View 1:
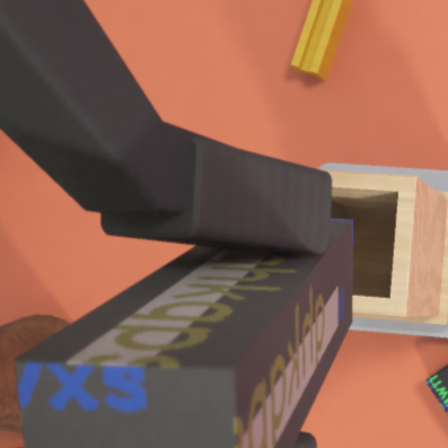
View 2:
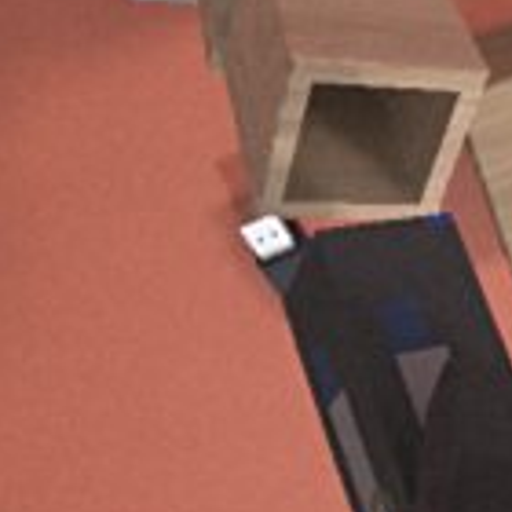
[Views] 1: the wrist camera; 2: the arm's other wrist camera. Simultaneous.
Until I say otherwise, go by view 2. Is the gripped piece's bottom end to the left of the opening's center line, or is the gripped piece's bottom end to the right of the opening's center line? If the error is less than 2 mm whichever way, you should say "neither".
Left

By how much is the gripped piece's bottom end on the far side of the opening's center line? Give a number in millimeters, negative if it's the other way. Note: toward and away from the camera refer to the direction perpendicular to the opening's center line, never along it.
+4.2

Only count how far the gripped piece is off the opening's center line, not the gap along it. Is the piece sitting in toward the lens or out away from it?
out

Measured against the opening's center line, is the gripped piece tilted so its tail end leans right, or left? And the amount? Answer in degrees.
Right, 1 deg

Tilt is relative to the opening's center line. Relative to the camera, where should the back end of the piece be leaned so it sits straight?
Toward the camera

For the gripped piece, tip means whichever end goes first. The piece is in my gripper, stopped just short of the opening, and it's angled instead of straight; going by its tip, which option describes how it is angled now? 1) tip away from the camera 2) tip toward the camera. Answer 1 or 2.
2
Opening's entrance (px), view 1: (342, 241)
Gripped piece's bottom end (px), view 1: (300, 268)
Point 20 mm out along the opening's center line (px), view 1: (306, 231)
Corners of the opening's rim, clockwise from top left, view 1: (294, 184), (398, 191), (390, 298), (286, 290)
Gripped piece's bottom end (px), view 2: (363, 256)
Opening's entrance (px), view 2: (369, 147)
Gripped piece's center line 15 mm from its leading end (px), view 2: (402, 365)
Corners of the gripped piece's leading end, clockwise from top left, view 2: (314, 228), (451, 210), (405, 280), (281, 300)
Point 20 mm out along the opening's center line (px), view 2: (408, 256)
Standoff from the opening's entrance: 14.1 mm
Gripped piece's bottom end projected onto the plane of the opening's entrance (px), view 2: (339, 181)
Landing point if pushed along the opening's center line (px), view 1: (325, 272)

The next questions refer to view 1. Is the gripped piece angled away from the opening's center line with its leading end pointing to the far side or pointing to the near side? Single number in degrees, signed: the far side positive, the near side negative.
+11

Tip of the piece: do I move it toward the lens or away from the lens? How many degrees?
Toward the lens, 11°

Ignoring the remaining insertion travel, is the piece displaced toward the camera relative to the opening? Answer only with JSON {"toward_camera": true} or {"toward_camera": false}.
{"toward_camera": false}

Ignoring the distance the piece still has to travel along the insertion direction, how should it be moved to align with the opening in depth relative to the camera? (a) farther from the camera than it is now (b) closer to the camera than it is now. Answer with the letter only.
b
